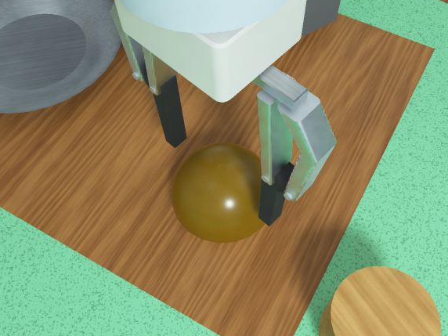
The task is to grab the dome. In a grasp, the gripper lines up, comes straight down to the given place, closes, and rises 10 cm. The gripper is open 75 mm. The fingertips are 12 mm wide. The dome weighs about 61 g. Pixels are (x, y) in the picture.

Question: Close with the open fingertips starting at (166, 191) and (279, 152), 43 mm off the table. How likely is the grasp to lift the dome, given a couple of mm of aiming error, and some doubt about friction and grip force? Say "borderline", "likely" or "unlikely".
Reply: unlikely
